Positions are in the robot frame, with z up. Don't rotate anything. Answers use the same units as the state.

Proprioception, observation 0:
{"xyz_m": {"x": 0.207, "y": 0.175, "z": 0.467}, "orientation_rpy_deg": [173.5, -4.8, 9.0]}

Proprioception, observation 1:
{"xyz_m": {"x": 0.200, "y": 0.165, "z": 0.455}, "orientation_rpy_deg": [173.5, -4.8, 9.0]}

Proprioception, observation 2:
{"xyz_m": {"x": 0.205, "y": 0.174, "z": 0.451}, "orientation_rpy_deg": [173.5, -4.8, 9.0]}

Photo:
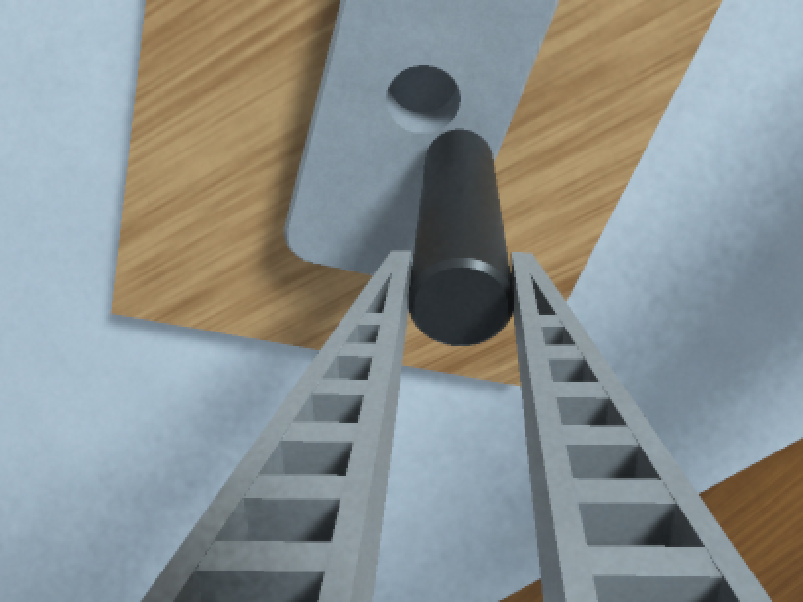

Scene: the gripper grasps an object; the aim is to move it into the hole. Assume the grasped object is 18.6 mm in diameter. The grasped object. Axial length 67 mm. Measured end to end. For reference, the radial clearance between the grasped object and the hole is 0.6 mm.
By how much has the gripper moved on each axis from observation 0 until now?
{"x": -0.002, "y": -0.001, "z": -0.016}
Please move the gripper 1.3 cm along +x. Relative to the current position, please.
{"x": 0.013, "y": 0.000, "z": 0.000}
